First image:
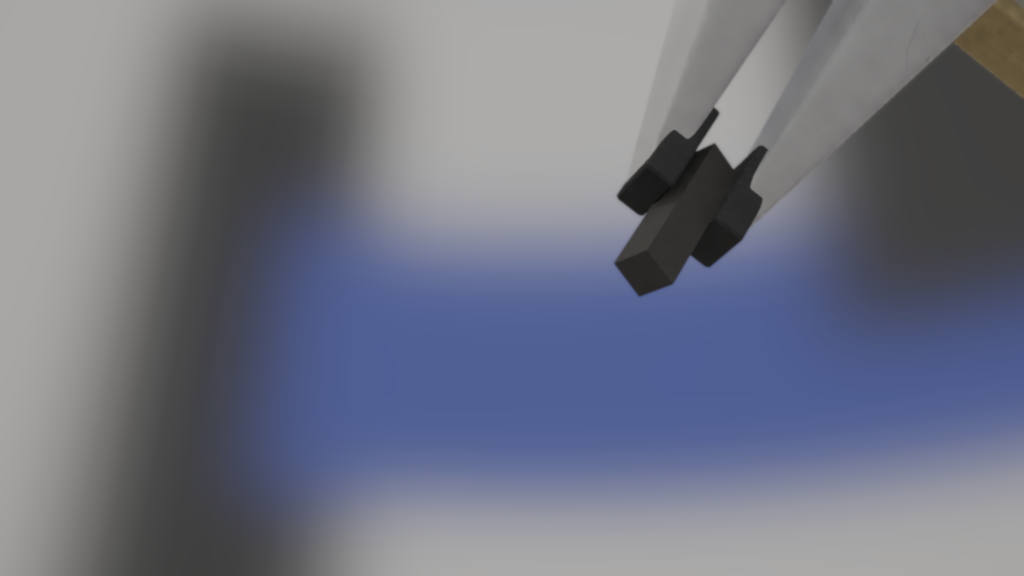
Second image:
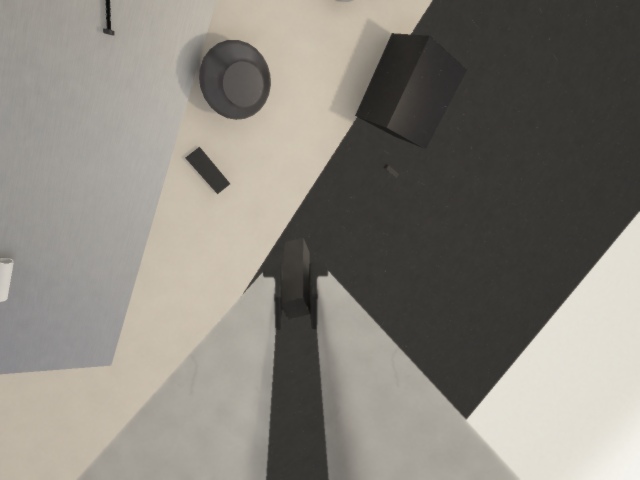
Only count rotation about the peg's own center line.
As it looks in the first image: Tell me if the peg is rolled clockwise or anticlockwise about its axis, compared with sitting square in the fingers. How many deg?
19° clockwise
